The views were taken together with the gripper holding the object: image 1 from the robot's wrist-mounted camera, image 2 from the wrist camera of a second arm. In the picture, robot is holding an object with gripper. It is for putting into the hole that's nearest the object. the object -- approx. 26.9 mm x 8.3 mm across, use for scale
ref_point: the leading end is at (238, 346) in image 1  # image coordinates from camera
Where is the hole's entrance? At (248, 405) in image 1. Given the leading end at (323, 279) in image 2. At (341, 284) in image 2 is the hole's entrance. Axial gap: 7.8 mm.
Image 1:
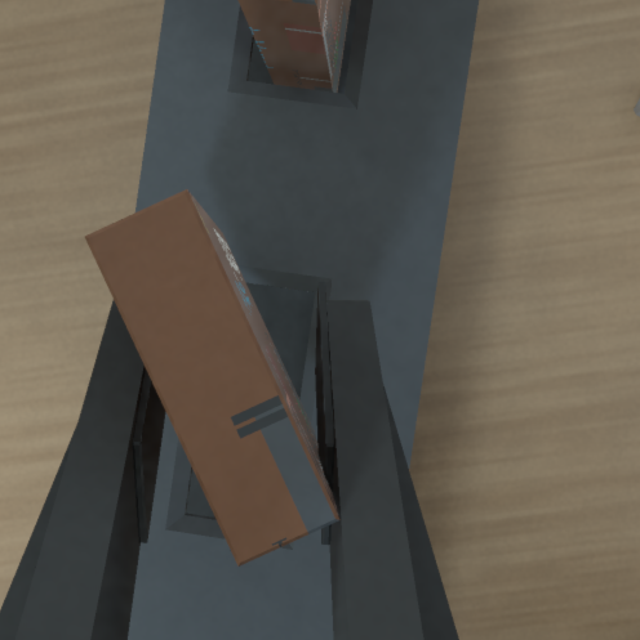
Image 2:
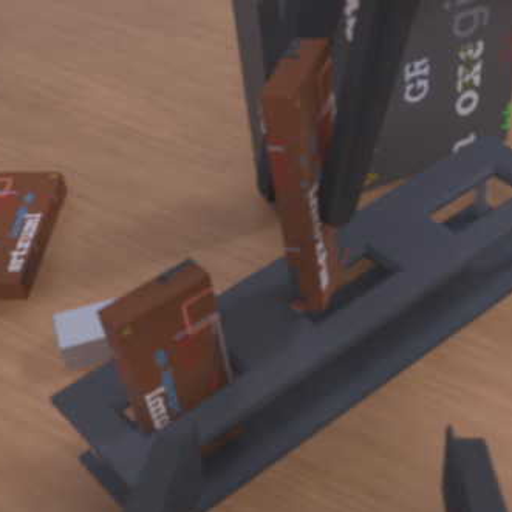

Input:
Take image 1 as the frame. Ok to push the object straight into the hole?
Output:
No. Swing the object's rear end 5° left, pivoting on its leading end. Turn it 33° clockwise, as seen from its rear end. Move the object 7.7 mm toward the bottom of the picture. Then guide it straight in.
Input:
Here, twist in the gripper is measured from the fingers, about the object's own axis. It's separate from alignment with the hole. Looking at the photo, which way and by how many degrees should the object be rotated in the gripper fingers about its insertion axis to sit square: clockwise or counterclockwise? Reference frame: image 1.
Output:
clockwise, 25°
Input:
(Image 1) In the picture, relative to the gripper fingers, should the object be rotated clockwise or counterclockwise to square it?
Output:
It should be rotated clockwise.
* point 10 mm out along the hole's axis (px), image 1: (239, 411)
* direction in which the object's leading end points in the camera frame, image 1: [-0.01, -0.04, 1.00]
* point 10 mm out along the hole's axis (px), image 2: (339, 257)
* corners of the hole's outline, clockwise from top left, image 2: (285, 299), (365, 248), (395, 269), (314, 322)
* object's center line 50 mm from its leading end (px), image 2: (300, 110)
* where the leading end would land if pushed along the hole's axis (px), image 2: (324, 299)
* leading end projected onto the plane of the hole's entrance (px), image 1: (244, 345)
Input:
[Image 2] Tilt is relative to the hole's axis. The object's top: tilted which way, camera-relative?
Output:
Away from the camera.
